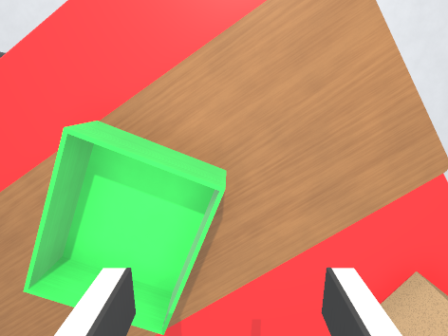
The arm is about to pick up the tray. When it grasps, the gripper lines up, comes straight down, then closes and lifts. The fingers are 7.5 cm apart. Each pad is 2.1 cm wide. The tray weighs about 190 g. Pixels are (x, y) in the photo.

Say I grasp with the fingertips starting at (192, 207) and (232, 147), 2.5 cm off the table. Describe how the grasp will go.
It's held firmly, and lifts cleanly.
